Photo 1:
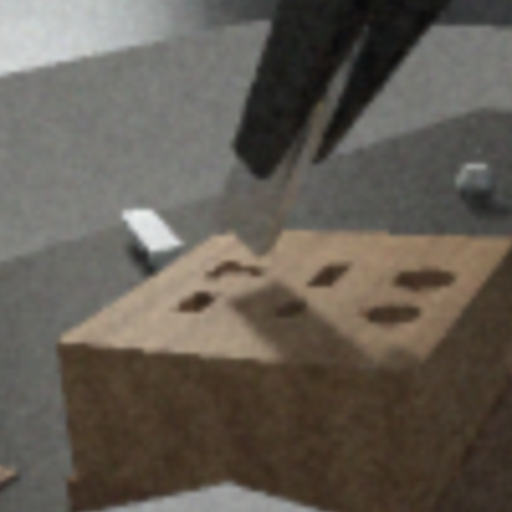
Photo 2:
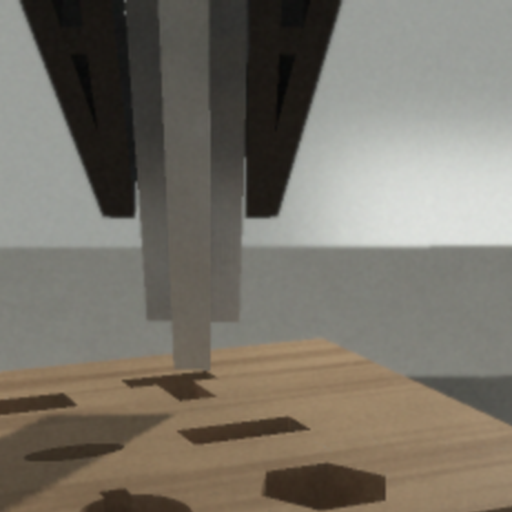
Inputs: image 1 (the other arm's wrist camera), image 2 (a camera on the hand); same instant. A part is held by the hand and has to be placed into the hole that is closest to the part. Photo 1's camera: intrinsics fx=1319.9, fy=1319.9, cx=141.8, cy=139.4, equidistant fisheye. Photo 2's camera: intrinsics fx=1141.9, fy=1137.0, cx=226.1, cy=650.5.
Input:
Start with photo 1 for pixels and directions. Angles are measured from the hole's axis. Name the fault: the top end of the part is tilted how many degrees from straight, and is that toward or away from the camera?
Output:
25 degrees toward the camera

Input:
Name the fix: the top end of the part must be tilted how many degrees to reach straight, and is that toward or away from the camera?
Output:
25 degrees away from the camera

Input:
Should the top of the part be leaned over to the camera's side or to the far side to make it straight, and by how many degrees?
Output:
To the far side, 25 degrees.

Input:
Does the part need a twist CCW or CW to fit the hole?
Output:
It needs a 23° twist CCW.

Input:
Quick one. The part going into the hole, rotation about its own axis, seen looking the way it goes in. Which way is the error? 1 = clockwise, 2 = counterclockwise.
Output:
1

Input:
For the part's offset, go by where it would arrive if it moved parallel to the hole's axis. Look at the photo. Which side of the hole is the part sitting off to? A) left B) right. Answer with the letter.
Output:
B

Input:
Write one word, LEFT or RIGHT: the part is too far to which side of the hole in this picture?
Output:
RIGHT

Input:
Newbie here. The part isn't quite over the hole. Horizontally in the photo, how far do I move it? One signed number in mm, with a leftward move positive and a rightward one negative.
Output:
+3 mm

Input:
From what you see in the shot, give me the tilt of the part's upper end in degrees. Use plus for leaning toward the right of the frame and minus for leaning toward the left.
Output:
21°

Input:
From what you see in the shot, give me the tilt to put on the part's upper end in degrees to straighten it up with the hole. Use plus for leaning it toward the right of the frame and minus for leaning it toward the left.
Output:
-21°
